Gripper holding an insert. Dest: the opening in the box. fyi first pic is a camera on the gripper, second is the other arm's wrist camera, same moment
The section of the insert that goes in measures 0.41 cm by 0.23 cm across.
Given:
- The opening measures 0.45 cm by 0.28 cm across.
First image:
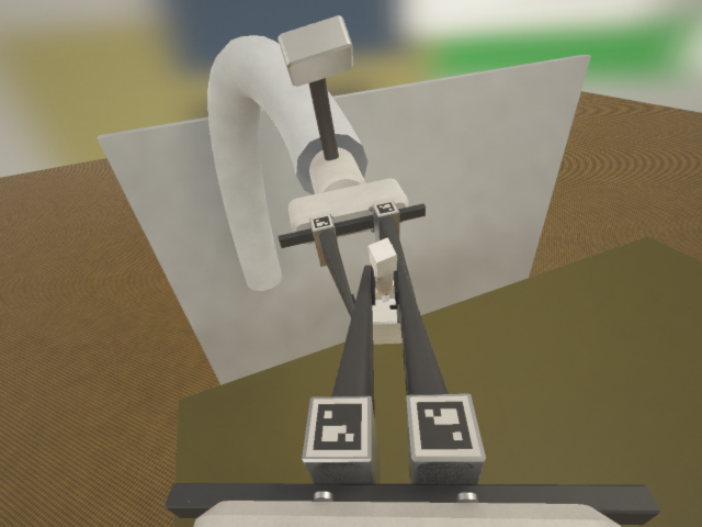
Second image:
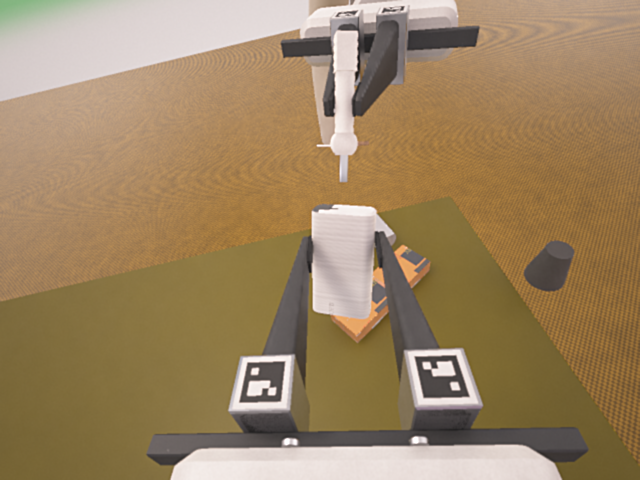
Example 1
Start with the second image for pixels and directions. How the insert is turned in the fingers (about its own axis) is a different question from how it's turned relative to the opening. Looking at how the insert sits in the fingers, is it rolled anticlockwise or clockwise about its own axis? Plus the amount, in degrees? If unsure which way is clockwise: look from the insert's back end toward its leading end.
Can't tell exactly from this view: probably between 7° clockwise and 31° anticlockwise. I'd look again from closer, or from another side.
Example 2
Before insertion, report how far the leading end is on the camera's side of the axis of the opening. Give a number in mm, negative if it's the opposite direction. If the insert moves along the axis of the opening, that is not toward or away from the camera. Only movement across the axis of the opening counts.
0.9
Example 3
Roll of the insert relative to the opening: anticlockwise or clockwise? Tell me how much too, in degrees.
Can't tell exactly from this view: somewhere between 14° anticlockwise and 52° anticlockwise. A closer look or another angle would help.
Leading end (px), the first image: [385, 300]
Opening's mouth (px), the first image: [393, 307]
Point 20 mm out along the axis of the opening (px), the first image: [393, 296]
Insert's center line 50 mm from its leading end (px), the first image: [383, 263]
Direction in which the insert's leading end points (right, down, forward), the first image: [0.11, 0.41, 0.91]
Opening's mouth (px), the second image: [334, 208]
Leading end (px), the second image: [343, 181]
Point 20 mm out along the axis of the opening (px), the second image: [334, 168]
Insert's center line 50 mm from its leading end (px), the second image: [345, 66]
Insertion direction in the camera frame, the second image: [0.00, 0.94, 0.34]
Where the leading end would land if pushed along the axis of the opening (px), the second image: [342, 209]
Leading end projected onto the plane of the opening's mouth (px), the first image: [386, 307]
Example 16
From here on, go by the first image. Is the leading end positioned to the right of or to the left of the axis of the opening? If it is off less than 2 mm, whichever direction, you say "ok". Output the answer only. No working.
Left
